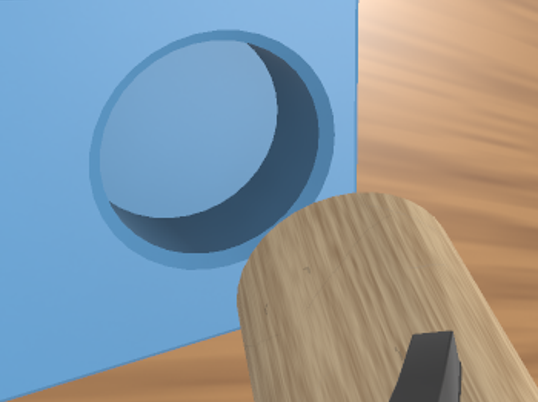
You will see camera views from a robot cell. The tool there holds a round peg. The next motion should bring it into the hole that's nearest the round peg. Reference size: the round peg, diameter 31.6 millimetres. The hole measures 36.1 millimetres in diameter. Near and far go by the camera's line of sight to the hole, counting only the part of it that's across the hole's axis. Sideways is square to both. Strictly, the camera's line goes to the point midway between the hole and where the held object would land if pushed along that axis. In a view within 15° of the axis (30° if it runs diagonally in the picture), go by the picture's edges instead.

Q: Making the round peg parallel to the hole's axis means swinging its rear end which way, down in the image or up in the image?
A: up
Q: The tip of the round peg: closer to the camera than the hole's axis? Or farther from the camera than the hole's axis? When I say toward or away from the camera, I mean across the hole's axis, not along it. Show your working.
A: Leading end at (347, 278), hole at (223, 153)
Gap along the axis ≈ 26.9 mm
Pushed straight in, it lands at (268, 214)
Its miss has a component of 73.4 px farther from the camera
Scale that way ≈ 5.27 px/mm
Offset = 73.4 / 5.27 = 13.9 mm
Final answer: farther
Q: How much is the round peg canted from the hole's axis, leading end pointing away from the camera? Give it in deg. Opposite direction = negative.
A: 5
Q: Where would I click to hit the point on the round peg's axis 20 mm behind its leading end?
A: (382, 371)
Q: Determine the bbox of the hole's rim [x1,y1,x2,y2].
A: [103, 43, 323, 257]
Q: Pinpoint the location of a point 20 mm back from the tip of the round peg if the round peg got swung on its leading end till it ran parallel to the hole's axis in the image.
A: (424, 342)
